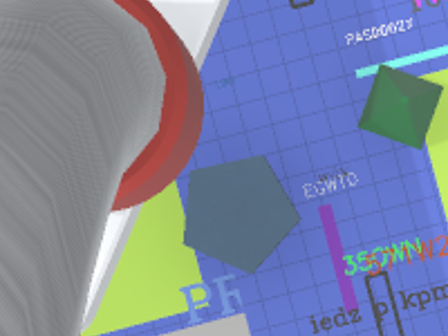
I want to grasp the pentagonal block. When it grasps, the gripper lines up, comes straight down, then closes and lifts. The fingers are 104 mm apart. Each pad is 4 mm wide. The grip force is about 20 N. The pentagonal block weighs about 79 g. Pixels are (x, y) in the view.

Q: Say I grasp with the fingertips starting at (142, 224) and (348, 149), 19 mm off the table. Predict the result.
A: It's held firmly, and lifts cleanly.
